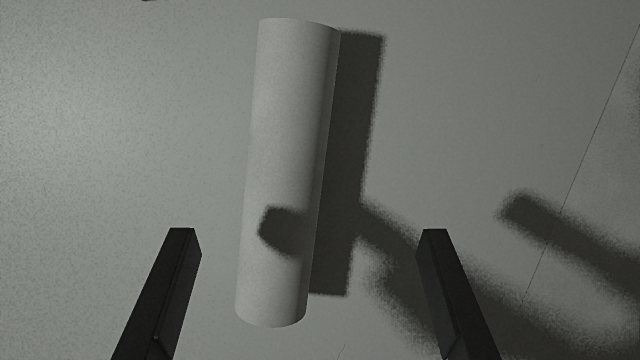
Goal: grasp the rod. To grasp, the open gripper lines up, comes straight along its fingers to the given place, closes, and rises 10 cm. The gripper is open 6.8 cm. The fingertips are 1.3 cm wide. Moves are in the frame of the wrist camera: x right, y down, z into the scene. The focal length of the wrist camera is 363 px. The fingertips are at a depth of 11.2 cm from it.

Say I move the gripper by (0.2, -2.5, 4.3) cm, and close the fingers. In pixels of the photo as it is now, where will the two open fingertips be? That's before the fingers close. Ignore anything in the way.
(237, 165) and (396, 167)

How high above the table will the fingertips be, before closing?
0.9 cm

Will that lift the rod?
Yes
